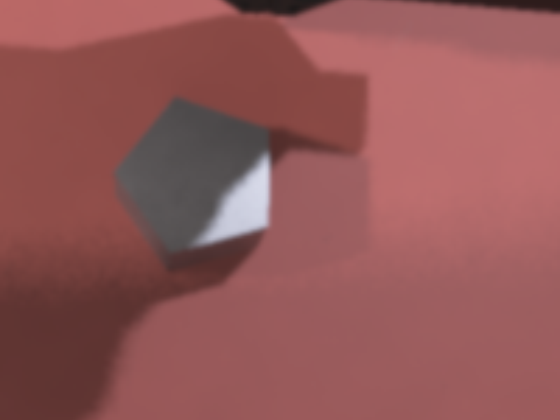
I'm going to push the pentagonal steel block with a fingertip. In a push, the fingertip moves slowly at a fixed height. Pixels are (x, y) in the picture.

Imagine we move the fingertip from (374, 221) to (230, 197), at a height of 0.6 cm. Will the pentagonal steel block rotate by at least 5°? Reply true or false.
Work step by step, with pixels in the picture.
In the picture, it goes mostly left.
The center of mass is at (196, 187). Projected to the push's height, it's at (195, 192).
The push's line passes through the center of mass.
Pushing left, through the center of mass, slides it with almost no turn.
Answer: false
